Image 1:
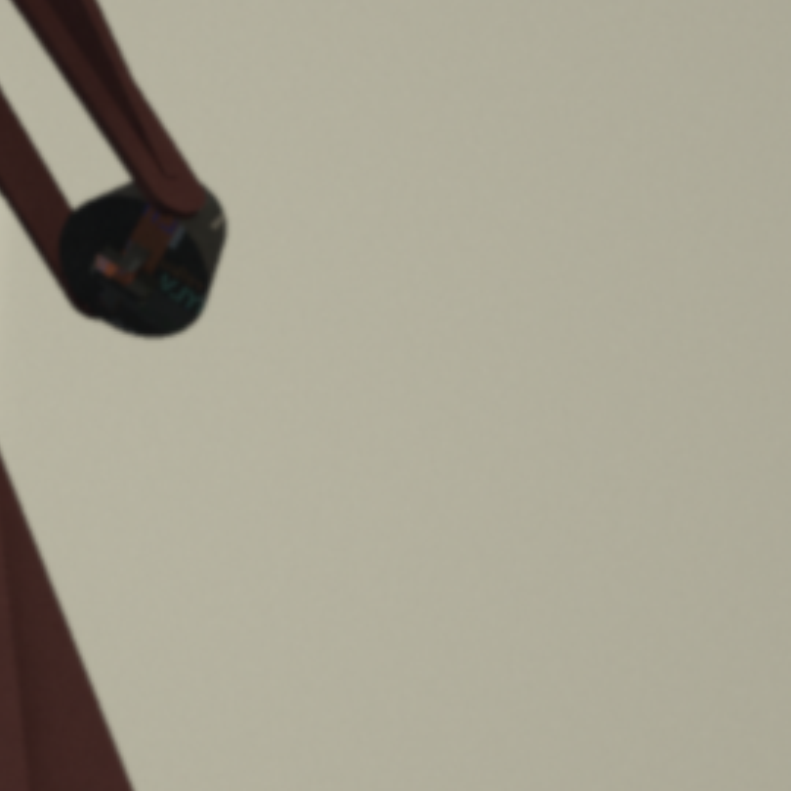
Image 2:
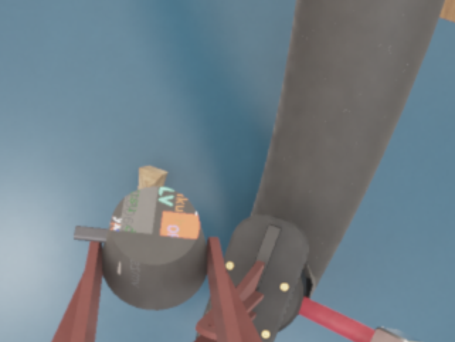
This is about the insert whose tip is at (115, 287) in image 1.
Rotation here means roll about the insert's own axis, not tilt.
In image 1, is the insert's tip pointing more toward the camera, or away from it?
Toward
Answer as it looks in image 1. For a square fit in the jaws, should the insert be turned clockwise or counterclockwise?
Clockwise
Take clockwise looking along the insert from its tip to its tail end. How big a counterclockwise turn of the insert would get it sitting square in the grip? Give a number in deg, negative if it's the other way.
-7.6
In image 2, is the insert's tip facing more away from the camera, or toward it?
Away
